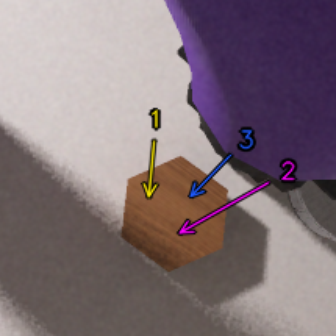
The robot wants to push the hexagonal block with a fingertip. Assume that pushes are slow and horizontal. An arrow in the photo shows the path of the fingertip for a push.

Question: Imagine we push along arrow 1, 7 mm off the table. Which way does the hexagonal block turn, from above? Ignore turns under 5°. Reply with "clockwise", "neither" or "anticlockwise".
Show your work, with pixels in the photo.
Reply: The push goes from [154, 140] to [148, 196].
In the photo, it goes mostly down.
The center of mass is at [174, 214].
The push's line passes left of the center of mass.
Pushing down, left of the center of mass, turns it counterclockwise.
Answer: anticlockwise
